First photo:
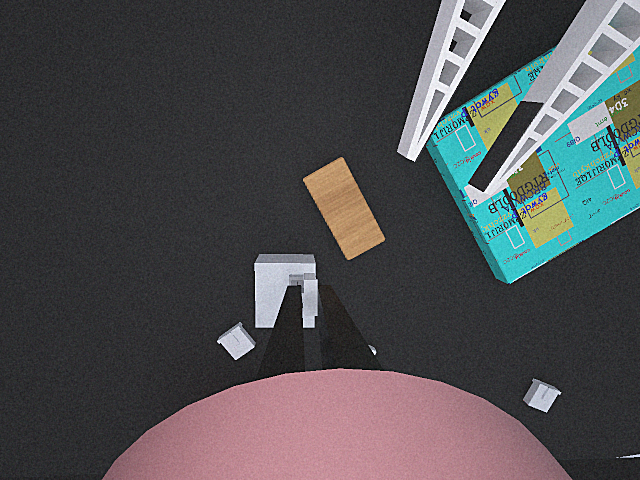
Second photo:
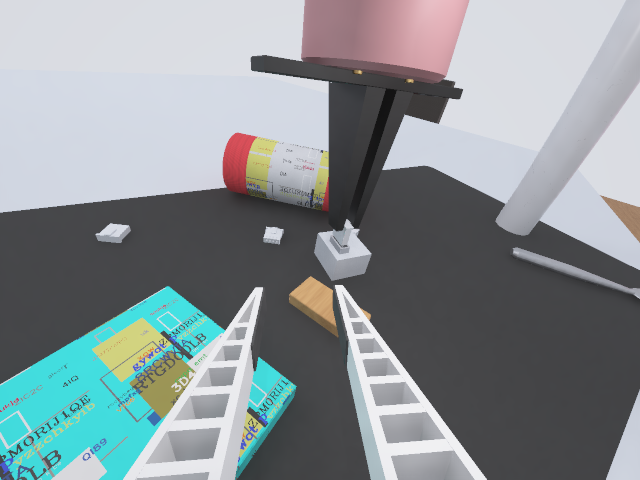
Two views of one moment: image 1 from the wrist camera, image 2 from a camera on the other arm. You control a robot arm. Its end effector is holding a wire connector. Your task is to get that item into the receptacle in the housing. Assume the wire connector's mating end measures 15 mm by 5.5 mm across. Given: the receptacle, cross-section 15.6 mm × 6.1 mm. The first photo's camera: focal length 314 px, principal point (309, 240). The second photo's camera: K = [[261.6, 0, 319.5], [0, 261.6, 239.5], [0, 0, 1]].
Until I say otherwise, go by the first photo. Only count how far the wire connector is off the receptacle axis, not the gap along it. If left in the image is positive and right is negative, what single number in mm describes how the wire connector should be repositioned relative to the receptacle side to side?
+6 mm

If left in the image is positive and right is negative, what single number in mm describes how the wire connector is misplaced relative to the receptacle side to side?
-6 mm

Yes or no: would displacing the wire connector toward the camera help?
No
